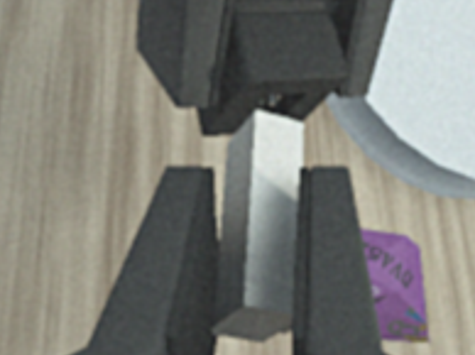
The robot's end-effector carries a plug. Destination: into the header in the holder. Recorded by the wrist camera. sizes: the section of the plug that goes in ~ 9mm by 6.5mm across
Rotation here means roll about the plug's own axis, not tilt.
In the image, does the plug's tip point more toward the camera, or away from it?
Away

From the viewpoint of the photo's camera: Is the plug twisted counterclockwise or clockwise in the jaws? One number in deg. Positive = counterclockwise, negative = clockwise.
-29
